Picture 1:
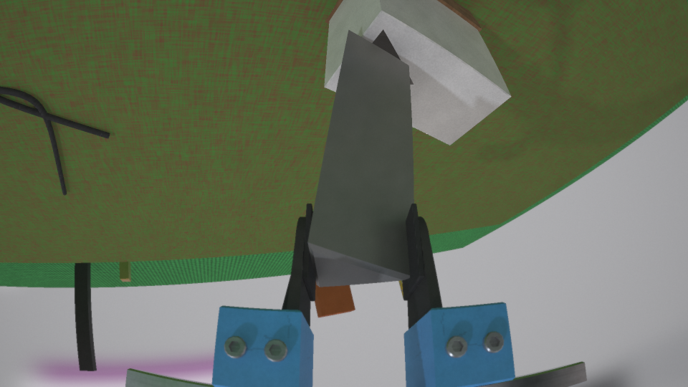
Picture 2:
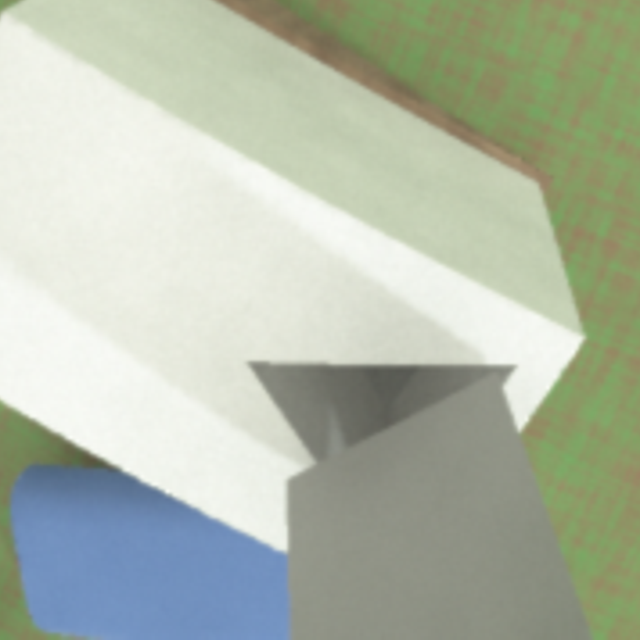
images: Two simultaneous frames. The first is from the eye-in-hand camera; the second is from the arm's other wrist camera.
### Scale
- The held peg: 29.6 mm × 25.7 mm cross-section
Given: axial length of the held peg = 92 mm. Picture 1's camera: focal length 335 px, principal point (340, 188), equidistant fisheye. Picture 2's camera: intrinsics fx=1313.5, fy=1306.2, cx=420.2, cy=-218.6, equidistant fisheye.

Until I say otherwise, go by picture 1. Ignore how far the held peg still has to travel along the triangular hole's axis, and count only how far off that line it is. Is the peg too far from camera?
No
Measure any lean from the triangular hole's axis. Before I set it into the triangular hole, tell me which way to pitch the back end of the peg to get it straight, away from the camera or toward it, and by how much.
Away from the camera by 3°
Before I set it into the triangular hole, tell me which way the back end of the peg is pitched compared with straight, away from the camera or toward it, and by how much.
Toward the camera by 3°
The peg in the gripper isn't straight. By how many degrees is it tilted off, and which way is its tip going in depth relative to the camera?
3°, tip away from the camera
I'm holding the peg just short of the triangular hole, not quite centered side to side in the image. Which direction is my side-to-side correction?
Rightward.
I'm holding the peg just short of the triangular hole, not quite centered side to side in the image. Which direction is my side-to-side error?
Leftward.
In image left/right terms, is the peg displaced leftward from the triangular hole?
Yes
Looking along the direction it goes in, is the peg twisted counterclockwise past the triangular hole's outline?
Yes.
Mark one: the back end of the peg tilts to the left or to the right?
left
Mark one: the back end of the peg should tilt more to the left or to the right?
right
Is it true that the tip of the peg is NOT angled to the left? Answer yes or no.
yes
